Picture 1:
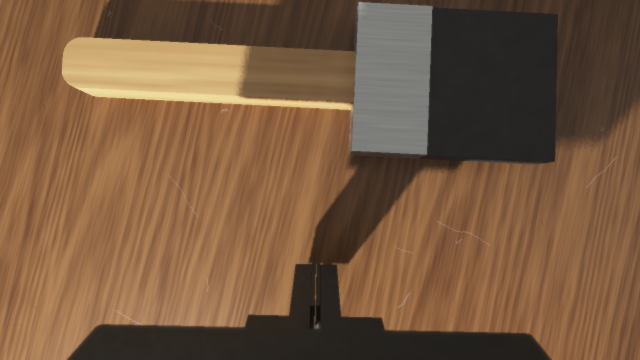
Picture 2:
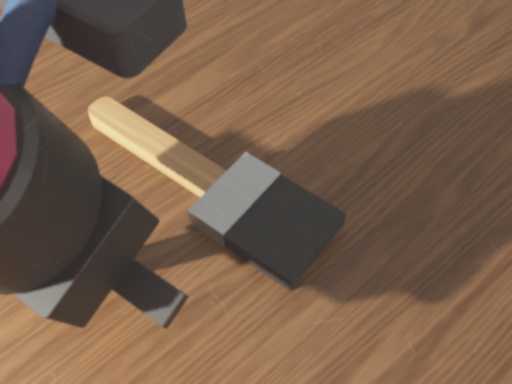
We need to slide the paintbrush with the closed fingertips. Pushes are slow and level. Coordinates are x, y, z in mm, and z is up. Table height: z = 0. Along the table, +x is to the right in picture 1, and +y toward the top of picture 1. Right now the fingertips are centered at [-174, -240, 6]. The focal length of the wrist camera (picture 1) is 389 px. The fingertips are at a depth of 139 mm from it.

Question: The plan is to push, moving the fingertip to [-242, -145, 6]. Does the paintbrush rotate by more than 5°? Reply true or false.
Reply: true
